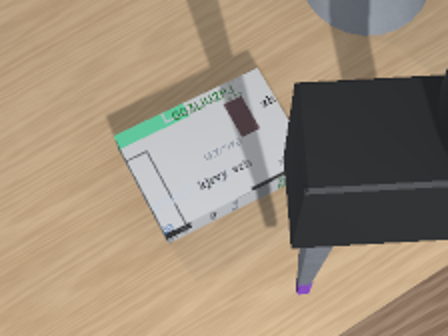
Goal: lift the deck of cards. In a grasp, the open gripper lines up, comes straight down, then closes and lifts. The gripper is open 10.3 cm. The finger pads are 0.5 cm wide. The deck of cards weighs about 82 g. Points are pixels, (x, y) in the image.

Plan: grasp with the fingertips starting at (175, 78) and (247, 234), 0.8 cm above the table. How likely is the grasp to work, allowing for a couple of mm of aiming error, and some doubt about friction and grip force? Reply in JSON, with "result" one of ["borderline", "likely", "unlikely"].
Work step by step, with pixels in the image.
Way in: clear.
The fingers overlap it by 1.0 cm from their tips.
Width at the pads: 6.3 cm
Once gripped, the pads press on it head-on.
Weight: about 82 g
Center of mass: (213, 155), 0.1 cm horizontally from the middle of where it's gripped
The pads can hold that.
Answer: {"result": "likely"}
